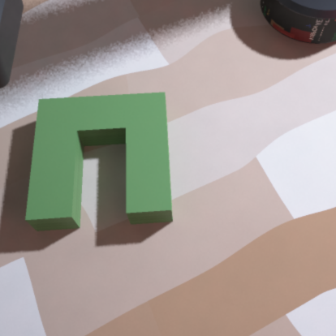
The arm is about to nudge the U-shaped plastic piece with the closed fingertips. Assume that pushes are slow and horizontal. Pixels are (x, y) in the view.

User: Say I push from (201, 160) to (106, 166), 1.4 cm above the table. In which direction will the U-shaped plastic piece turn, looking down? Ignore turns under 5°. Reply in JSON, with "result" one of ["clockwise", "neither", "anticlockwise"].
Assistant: {"result": "clockwise"}
